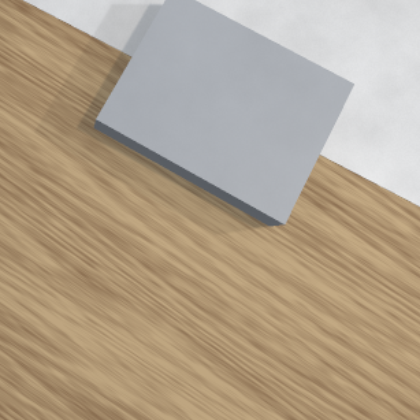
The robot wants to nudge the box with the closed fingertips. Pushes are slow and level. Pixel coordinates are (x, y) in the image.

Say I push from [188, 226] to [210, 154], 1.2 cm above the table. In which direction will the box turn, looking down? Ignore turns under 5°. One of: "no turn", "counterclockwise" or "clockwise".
no turn
